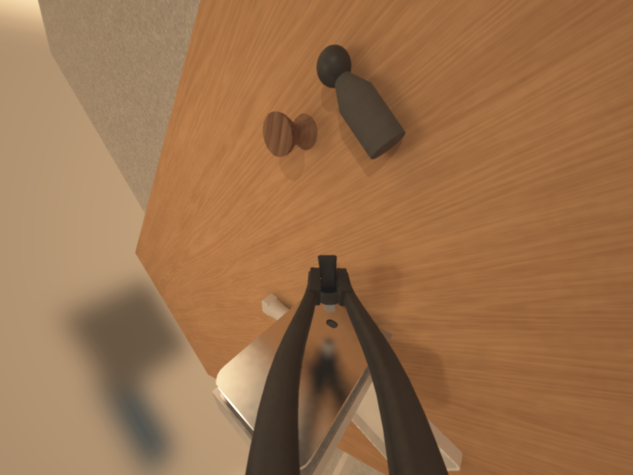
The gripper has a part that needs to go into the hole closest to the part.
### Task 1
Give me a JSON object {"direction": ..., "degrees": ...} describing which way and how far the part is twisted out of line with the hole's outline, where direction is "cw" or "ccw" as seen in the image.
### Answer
{"direction": "ccw", "degrees": 33}
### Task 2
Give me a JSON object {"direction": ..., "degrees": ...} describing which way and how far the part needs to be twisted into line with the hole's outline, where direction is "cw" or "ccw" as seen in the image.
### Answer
{"direction": "cw", "degrees": 33}
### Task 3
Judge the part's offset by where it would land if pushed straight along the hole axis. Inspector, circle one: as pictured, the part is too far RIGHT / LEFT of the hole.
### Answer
Left
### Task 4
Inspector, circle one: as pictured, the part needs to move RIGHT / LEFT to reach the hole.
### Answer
Right
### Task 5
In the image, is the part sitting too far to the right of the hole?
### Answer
No
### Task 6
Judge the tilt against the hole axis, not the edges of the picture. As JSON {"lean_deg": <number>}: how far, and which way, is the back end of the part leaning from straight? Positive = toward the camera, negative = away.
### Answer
{"lean_deg": 7}
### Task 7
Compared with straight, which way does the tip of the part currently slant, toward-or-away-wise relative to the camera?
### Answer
Away from the camera
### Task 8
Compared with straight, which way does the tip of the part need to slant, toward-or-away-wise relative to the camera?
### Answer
Toward the camera
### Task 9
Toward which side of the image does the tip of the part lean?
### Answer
Right
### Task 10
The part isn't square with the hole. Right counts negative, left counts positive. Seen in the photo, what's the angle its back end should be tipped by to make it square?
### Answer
-3°
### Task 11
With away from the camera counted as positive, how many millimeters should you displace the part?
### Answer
3 mm
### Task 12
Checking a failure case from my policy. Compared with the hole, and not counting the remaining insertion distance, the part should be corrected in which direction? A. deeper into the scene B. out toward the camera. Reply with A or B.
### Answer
A
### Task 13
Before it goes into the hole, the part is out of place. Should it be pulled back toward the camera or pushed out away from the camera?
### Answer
Pushed out
